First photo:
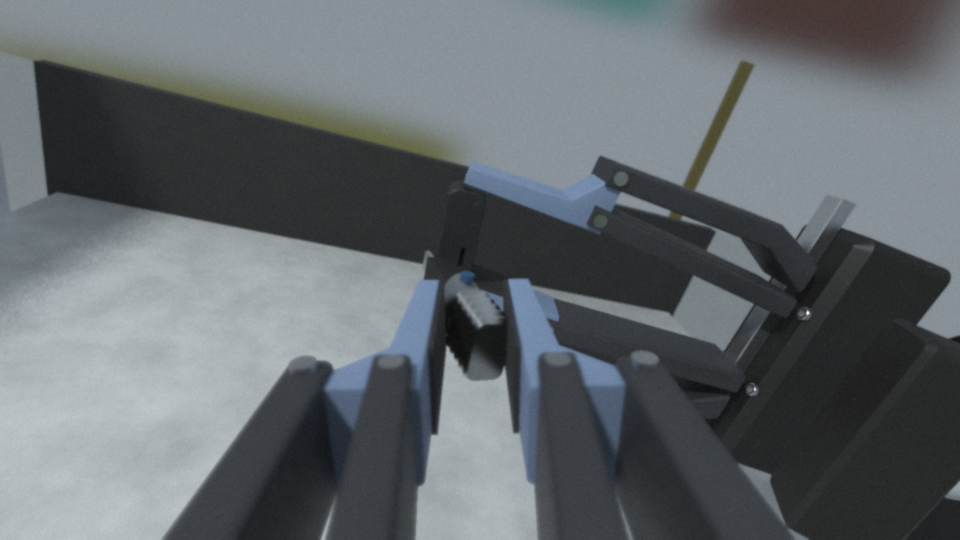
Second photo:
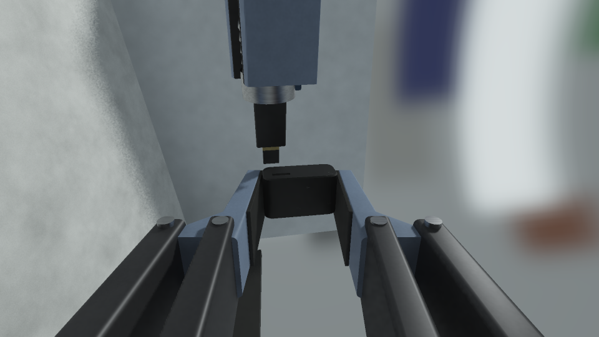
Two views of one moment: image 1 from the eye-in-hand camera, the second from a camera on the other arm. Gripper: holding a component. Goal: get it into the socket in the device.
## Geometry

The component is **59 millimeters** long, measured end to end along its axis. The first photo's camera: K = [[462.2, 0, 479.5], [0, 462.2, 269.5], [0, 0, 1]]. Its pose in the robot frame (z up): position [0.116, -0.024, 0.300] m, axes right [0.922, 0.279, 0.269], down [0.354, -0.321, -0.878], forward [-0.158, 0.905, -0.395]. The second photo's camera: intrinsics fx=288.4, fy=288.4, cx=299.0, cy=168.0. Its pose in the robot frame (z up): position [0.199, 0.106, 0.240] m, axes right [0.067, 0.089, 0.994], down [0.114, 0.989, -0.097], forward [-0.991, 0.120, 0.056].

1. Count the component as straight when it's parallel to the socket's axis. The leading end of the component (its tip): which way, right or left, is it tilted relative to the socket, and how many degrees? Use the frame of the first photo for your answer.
Left, 21°
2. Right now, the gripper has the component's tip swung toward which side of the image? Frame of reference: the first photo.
Left
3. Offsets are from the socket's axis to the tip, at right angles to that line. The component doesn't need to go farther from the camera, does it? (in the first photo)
No, it doesn't.
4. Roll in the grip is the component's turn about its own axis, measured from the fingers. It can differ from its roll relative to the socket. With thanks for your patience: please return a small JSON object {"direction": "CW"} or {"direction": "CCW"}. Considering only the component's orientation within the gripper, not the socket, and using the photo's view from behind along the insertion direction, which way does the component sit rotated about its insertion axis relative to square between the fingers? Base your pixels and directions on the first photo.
{"direction": "CW"}
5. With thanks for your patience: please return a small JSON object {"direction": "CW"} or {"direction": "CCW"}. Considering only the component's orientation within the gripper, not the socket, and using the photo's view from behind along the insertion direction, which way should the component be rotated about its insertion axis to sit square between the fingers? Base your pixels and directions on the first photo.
{"direction": "CCW"}
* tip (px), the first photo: (425, 259)
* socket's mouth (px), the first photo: (461, 257)
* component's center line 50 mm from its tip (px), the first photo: (477, 334)
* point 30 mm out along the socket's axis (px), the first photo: (459, 290)
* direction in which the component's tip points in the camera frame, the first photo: [-0.36, -0.40, 0.84]
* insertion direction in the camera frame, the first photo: [-0.02, -0.34, 0.94]
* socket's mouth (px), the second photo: (281, 174)
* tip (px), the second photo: (271, 162)
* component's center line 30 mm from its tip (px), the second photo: (269, 102)
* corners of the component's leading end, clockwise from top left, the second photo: (263, 161), (278, 160), (279, 163), (263, 164)
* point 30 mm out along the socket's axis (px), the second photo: (279, 98)
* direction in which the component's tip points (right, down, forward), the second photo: [-0.05, 0.72, 0.69]
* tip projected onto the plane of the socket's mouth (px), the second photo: (271, 163)
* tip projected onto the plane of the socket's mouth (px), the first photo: (425, 259)
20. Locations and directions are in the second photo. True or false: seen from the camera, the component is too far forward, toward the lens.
False
